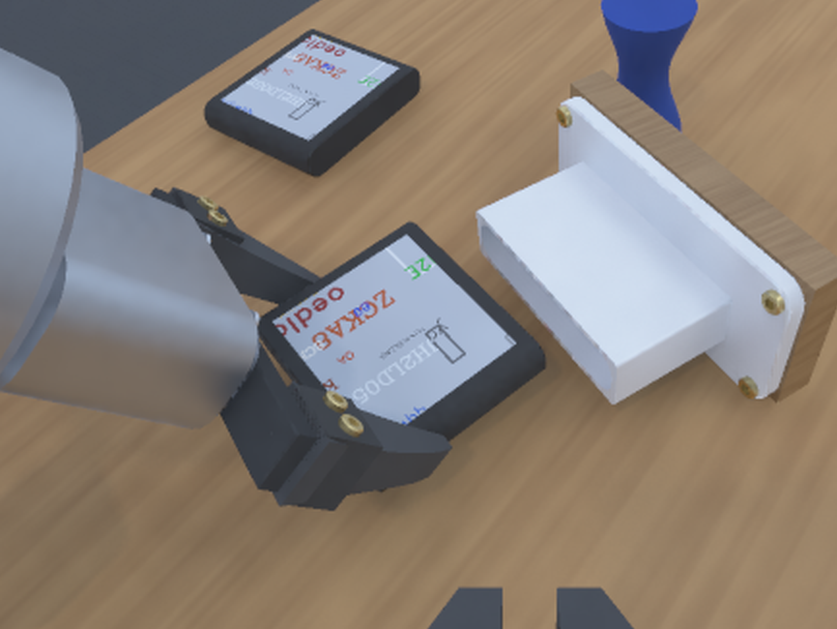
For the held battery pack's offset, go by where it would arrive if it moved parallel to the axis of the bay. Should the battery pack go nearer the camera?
Yes
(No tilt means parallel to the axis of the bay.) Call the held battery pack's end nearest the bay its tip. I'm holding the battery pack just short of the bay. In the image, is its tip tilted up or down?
Up
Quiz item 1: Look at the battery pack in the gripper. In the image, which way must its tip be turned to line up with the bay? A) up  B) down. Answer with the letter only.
B
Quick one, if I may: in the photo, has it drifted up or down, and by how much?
Up, 12.4 mm
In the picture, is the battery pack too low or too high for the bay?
It's too high in the picture.
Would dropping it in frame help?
Yes
